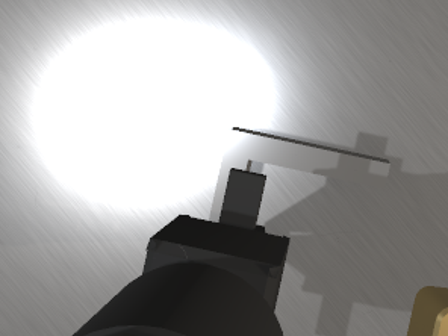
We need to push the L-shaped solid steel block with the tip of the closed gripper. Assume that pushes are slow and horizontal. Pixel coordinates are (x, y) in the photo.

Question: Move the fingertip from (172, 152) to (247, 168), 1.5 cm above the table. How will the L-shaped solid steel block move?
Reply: It slides along with almost no turn.
